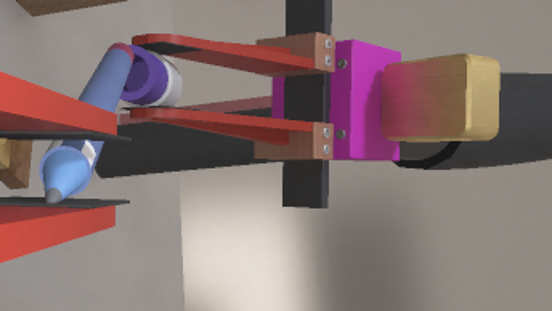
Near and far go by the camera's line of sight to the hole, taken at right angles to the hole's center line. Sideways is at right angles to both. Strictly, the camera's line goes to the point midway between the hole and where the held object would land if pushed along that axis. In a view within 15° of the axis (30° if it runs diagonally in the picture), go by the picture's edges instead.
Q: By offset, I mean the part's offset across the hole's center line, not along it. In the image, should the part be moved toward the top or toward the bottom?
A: Bottom
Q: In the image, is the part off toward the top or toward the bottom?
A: Top
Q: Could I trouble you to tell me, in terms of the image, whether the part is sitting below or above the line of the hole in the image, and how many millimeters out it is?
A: Above, 3.7 mm
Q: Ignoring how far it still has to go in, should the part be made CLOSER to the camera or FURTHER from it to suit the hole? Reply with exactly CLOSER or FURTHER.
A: FURTHER
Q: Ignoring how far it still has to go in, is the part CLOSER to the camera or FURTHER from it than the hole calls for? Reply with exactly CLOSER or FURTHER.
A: CLOSER
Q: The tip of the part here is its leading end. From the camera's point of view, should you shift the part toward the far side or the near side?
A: The far side
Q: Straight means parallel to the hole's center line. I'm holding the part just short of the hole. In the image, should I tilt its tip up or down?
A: Down
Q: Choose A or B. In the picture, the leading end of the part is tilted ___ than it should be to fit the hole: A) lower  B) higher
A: B
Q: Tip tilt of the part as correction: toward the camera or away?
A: As correction, the tip should be tilted 18° toward the camera.
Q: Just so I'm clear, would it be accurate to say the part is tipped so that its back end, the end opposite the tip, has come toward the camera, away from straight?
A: Yes
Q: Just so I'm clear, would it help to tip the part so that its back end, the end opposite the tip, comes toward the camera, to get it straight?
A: No
